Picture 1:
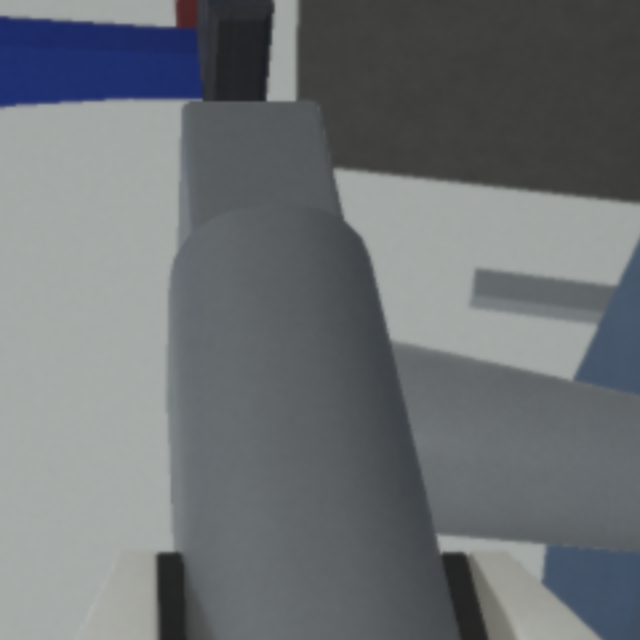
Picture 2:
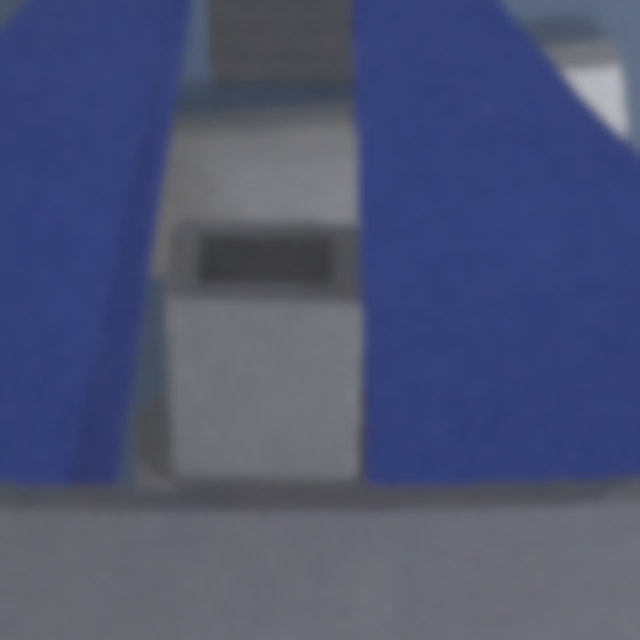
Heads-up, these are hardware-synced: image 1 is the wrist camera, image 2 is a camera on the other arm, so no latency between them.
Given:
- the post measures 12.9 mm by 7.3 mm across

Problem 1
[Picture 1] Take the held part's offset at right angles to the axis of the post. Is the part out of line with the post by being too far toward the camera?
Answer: No
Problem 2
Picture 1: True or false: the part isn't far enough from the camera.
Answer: False
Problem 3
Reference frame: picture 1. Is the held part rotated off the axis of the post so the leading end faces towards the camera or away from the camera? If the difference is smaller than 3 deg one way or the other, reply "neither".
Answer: neither
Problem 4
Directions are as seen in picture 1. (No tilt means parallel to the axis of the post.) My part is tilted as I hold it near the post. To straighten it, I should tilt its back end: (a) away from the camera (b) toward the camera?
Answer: b
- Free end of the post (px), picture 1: (238, 66)
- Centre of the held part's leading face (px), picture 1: (244, 184)
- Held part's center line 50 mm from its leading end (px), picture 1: (294, 568)
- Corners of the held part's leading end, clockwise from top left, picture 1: (181, 99), (320, 98), (300, 260), (176, 261)
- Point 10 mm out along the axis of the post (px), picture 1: (244, 110)
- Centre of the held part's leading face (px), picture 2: (265, 259)
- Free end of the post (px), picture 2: (281, 71)
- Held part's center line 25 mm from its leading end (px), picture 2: (265, 444)
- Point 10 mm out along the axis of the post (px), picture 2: (284, 160)
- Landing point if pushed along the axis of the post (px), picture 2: (258, 75)
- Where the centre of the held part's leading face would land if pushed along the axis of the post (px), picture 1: (232, 83)
